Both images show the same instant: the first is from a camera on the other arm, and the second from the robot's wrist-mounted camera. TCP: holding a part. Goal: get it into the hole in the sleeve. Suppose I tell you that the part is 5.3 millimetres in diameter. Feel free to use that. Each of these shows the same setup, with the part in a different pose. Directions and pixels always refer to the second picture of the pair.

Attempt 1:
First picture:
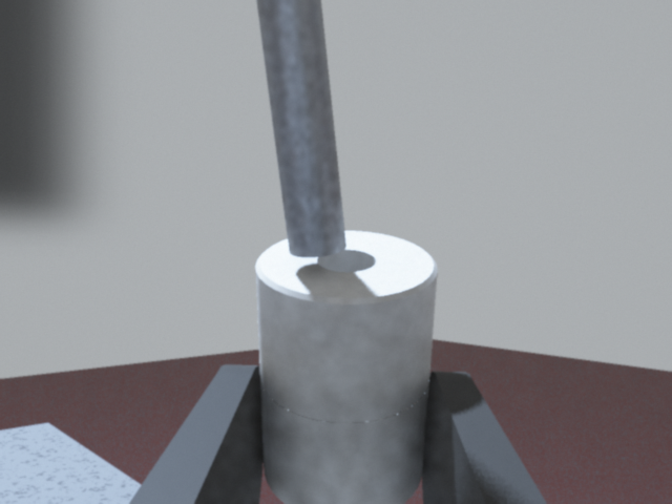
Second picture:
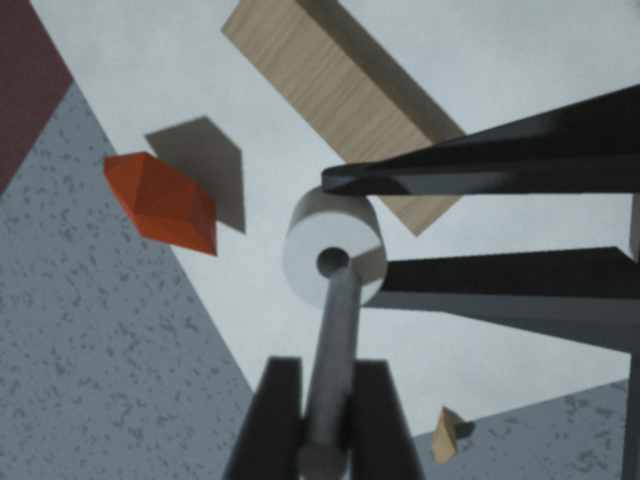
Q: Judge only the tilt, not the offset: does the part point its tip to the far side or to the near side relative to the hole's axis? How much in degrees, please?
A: 7° to the near side
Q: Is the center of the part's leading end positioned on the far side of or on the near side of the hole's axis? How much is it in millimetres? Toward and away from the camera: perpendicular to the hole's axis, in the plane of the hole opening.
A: 2.6 mm to the far side
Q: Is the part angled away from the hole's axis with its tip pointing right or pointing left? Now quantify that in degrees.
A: 4° right
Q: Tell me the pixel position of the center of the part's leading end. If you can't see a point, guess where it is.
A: [345, 282]

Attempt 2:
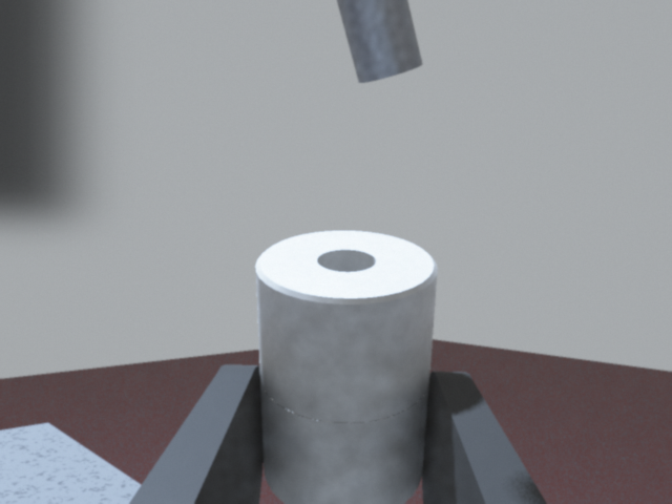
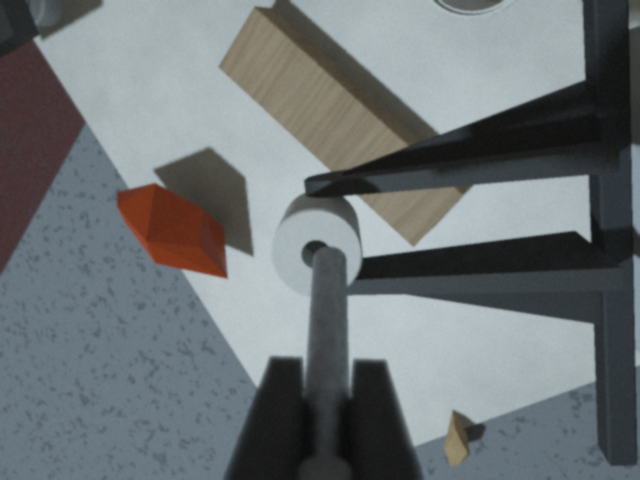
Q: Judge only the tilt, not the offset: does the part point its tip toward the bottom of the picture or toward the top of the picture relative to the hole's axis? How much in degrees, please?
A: 17° up
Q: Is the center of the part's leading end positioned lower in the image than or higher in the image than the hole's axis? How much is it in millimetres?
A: 3.7 mm higher
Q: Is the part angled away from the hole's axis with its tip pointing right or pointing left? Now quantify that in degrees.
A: 0°
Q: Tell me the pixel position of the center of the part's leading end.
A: [329, 260]

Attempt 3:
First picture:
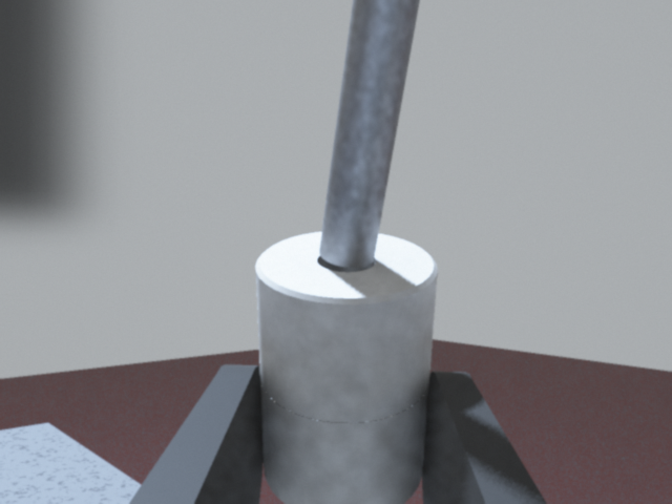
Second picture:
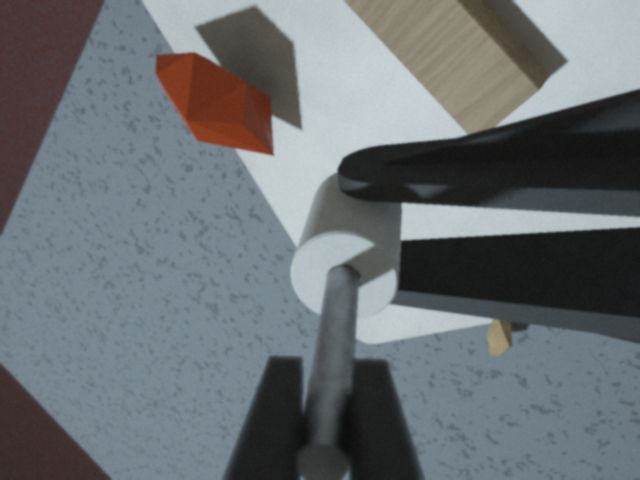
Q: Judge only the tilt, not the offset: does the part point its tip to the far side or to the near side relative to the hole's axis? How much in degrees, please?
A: 8° to the far side
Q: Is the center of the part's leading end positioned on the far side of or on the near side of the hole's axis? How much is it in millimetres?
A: 0.0 mm
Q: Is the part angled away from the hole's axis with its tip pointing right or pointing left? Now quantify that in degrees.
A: 2° left
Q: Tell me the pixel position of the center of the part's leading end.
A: [342, 281]

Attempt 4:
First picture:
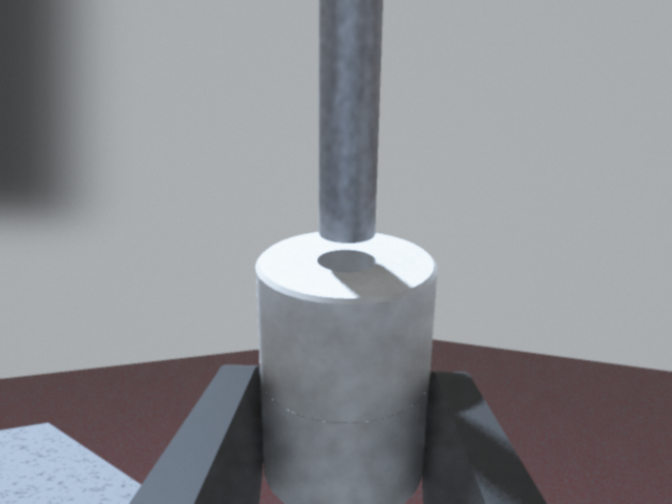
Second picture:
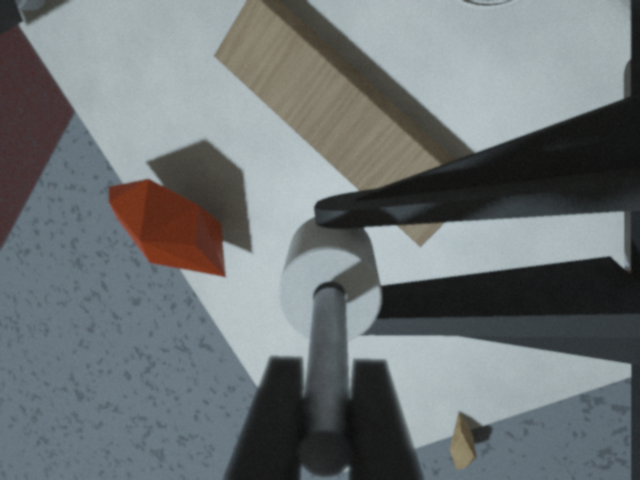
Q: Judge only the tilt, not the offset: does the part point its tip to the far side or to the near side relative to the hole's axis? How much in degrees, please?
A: 0°
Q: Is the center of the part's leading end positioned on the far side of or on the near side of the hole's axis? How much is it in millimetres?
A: 0.0 mm
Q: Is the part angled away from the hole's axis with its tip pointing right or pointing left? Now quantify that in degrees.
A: 0°
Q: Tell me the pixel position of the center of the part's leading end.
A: [329, 303]
